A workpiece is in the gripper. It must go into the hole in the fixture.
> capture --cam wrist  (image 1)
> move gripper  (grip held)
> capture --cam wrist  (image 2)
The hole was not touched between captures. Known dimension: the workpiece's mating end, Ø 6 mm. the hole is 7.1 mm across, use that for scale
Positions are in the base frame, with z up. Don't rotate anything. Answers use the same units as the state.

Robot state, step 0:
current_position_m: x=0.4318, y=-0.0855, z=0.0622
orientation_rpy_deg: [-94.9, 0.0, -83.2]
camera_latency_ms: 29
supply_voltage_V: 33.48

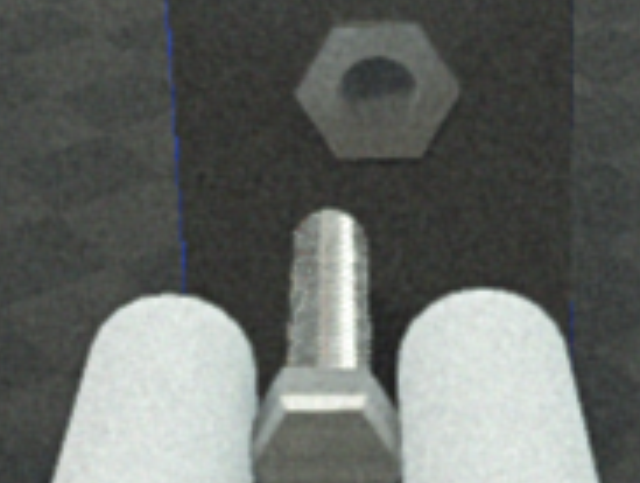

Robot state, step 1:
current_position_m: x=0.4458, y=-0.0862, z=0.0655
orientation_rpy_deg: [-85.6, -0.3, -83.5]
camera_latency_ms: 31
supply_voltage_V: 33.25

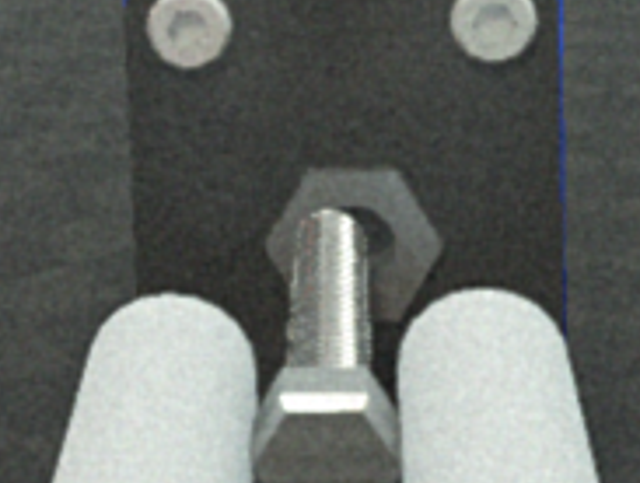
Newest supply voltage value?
33.25 V
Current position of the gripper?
x=0.4458, y=-0.0862, z=0.0655
